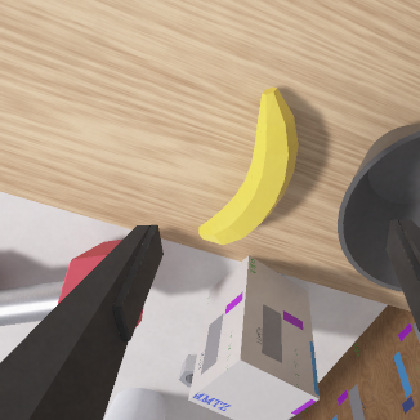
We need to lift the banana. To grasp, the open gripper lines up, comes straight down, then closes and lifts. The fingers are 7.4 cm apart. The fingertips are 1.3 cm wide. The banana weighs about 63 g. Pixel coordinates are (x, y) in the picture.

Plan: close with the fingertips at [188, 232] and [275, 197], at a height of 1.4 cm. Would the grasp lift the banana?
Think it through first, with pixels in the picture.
Way in: a finger hits the banana at [274, 203].
Answer: No.
